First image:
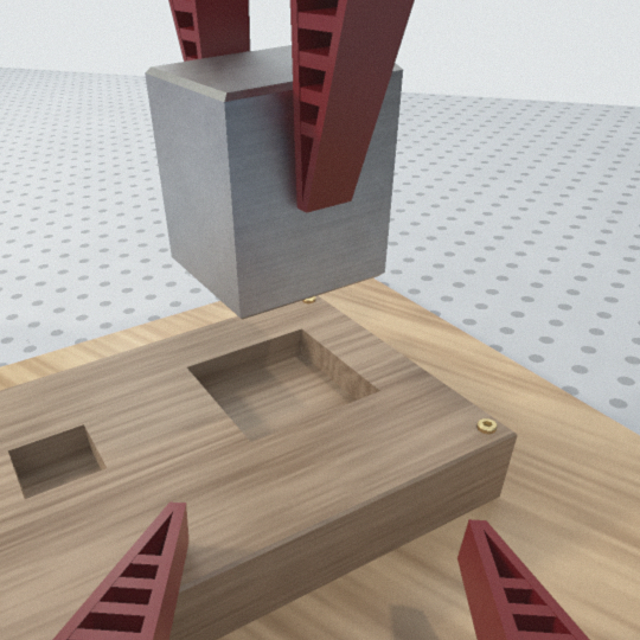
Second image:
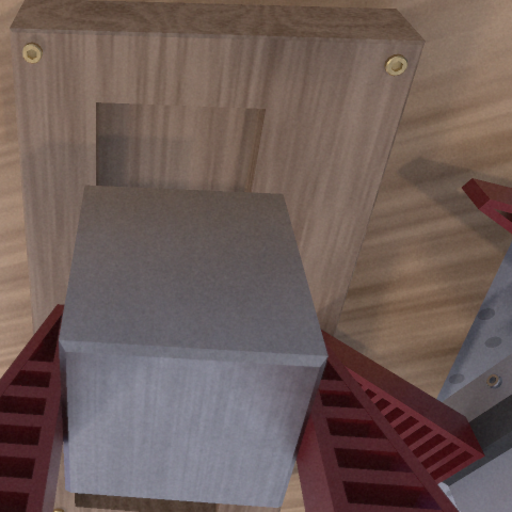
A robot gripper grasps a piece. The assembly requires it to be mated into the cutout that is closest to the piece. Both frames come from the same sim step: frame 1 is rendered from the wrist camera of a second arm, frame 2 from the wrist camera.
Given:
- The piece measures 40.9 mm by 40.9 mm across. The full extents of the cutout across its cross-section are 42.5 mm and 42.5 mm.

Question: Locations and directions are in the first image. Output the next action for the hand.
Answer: Move the piece 1 mm right. Then slide it straight in.
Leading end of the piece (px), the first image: [273, 268]
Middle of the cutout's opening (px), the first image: [279, 378]
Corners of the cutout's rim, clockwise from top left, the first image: [186, 367], [301, 328], [380, 390], [250, 442]
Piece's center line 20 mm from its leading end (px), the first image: [270, 191]
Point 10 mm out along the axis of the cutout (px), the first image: [278, 350]
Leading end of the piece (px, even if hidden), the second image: [175, 261]
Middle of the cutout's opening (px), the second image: [174, 177]
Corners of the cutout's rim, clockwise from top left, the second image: [95, 102], [265, 108], [242, 243], [95, 235]
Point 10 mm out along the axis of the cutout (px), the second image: [174, 197]
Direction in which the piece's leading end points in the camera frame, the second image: [0.08, -0.59, 0.80]
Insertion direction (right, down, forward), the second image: [0.08, -0.59, 0.80]
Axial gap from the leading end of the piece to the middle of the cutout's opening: 35 mm
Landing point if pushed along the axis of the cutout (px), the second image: [173, 179]
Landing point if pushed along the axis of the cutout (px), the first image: [277, 379]
